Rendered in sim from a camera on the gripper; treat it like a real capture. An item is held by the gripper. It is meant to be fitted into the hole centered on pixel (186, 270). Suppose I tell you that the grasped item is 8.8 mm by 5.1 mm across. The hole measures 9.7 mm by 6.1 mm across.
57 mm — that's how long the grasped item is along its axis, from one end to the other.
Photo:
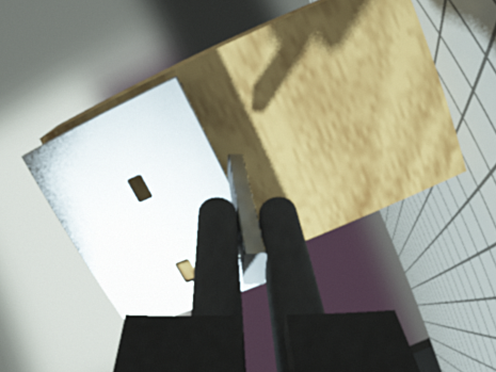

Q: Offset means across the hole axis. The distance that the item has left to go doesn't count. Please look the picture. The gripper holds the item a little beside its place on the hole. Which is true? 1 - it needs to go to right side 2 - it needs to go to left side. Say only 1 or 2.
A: 2
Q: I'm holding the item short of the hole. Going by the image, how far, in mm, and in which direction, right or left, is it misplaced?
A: 12 mm, right
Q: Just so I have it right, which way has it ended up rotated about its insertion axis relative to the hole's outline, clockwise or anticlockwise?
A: Clockwise
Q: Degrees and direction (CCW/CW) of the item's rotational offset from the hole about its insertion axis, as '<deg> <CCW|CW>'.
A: 25.7 CW
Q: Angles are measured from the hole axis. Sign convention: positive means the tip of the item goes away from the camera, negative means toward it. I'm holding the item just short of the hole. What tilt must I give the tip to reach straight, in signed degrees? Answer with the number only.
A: 4.4
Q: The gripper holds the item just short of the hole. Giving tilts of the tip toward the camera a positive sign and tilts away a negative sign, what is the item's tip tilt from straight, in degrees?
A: +4.4°
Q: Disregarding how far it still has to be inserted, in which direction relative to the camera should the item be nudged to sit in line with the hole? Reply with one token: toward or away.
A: away
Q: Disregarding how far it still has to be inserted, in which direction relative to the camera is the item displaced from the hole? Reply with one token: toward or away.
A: toward
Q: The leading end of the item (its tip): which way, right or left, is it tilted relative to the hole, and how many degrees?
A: Left, 5.9°
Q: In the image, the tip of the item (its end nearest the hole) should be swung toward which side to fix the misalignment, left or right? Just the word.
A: right
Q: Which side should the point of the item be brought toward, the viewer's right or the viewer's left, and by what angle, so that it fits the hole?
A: The viewer's right, 5.9°
